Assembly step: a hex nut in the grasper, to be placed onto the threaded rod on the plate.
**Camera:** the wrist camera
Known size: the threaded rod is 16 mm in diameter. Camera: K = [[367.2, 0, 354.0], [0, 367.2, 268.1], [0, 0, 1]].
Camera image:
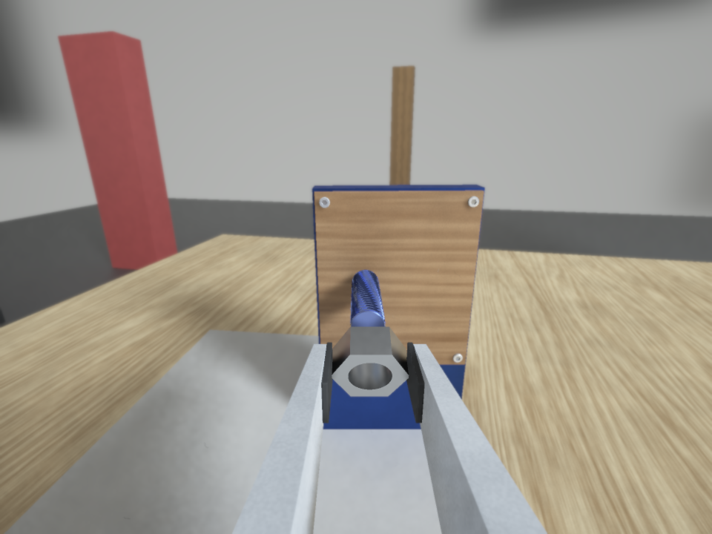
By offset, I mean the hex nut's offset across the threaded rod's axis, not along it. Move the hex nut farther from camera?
No
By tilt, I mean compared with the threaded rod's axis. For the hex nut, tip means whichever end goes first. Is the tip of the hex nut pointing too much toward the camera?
Yes
